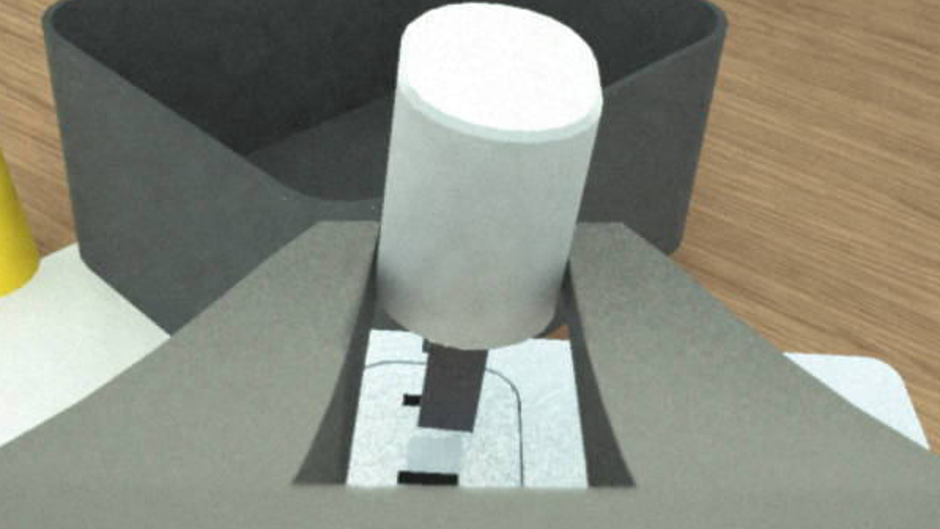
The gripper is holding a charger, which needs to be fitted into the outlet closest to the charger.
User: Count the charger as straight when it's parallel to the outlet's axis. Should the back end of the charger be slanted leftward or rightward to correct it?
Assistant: It should be slanted leftward.
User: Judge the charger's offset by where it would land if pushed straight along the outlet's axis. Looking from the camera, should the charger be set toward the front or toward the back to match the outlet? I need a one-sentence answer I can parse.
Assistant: It should be set toward the front.
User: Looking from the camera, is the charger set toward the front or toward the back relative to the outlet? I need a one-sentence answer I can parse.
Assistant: It is set toward the back.
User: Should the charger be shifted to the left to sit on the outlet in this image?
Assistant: Yes
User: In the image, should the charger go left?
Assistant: Yes
